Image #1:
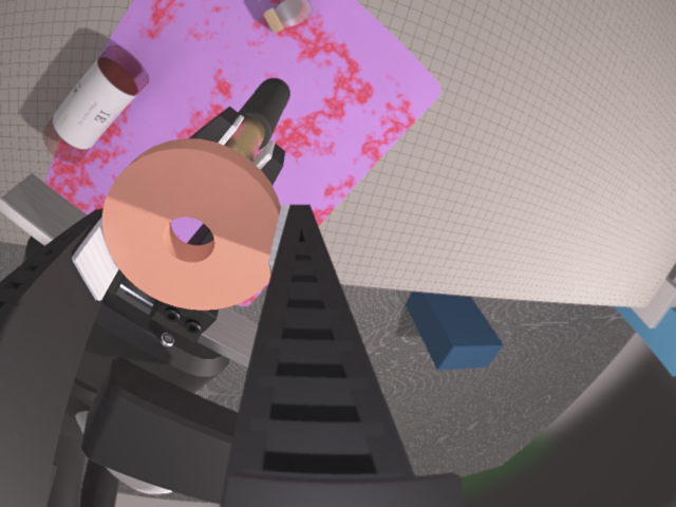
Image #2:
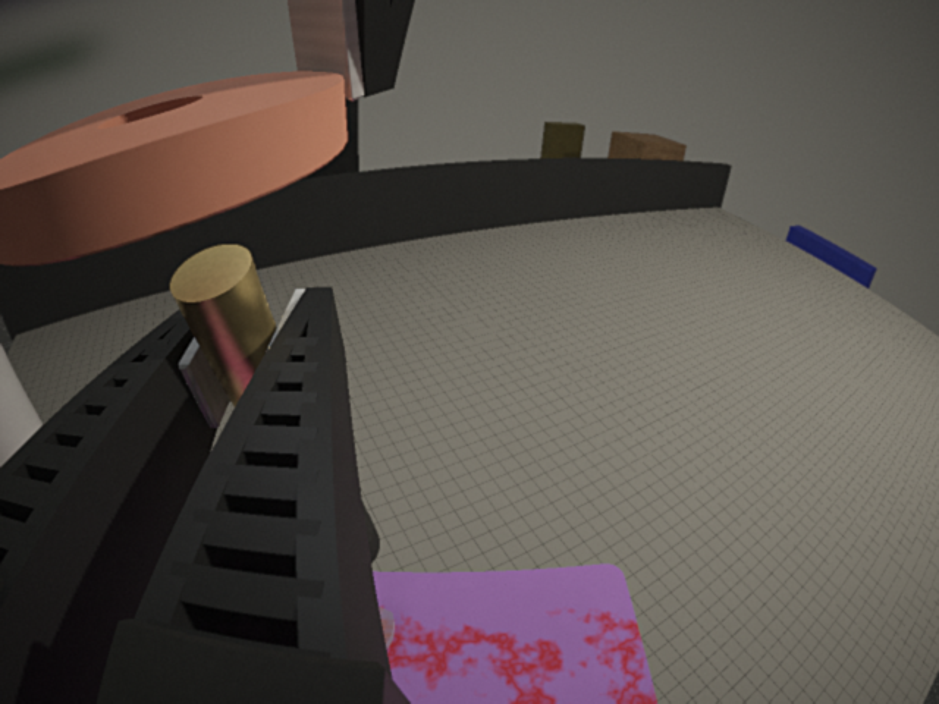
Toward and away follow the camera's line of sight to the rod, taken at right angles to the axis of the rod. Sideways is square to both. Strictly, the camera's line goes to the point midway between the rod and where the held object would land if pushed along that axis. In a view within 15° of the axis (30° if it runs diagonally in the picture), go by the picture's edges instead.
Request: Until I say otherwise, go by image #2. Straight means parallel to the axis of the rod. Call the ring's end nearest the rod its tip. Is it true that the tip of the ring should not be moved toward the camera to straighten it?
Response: Yes
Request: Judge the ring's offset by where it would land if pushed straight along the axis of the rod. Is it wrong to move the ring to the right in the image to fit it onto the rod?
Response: No
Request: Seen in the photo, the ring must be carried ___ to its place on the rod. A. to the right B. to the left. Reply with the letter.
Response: A
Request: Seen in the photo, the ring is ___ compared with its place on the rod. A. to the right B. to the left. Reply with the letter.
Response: B
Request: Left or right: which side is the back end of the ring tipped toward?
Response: Right
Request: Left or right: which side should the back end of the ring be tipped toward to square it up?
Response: Left
